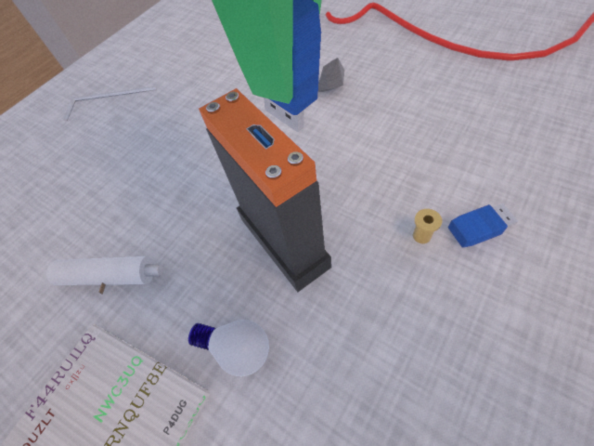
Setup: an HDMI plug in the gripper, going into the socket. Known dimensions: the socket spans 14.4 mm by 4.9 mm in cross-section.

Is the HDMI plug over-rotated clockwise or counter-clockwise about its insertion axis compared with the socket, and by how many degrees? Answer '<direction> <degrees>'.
counter-clockwise 11

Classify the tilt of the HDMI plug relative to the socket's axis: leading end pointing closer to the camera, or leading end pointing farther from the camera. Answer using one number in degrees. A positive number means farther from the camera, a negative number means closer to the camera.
4

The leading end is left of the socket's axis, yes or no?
No

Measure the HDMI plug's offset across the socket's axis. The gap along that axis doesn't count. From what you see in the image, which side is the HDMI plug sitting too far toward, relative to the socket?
The right

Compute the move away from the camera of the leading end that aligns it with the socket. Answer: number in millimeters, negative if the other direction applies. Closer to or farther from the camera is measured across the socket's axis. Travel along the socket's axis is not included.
21.2

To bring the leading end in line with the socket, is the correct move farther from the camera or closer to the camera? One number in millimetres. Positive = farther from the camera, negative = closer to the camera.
21.2

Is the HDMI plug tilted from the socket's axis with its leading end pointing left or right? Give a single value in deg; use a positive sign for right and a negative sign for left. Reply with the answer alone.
-5

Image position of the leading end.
(286, 117)

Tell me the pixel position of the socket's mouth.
(261, 135)

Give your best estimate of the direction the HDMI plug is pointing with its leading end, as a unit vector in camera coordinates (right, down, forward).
[0.01, 0.49, 0.87]

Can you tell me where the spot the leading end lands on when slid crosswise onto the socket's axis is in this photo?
(247, 83)
